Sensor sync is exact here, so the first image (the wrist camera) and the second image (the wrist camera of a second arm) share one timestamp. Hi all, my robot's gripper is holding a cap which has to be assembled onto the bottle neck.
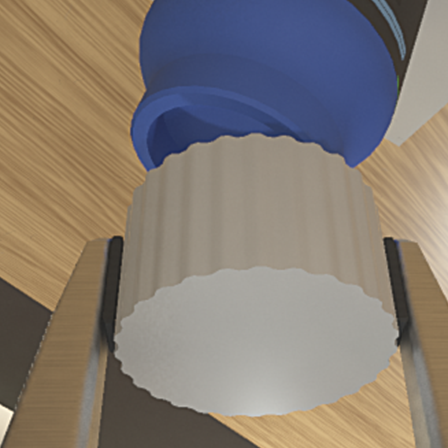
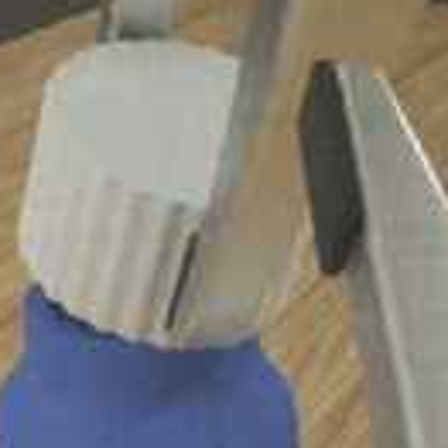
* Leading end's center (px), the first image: (253, 227)
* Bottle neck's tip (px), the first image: (228, 168)
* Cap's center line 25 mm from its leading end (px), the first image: (257, 338)
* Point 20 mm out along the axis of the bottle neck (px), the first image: (194, 250)
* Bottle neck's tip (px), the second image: (141, 294)
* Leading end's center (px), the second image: (155, 252)
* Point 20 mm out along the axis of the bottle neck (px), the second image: (139, 189)
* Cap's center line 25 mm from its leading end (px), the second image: (187, 132)
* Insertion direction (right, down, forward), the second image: [0.02, 0.95, 0.30]
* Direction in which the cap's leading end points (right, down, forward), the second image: [-0.19, 0.82, 0.55]
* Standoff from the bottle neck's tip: 11.6 mm
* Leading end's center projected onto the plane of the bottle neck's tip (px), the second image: (156, 314)
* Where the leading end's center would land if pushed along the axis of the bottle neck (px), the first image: (271, 180)
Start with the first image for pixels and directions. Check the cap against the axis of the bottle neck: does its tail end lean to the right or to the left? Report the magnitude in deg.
Right, 17°
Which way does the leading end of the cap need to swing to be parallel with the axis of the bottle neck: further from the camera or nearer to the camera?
Nearer
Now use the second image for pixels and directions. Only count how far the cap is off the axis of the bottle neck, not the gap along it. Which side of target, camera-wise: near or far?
Near.
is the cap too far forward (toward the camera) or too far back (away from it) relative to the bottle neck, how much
too far forward, 8.5 mm
